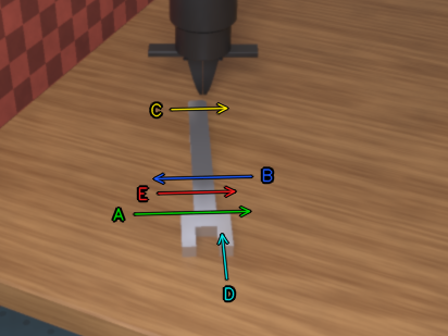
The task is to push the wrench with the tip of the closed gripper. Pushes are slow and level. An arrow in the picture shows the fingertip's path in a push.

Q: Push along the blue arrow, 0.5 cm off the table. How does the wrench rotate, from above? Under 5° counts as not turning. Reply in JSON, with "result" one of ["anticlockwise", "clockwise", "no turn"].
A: {"result": "clockwise"}
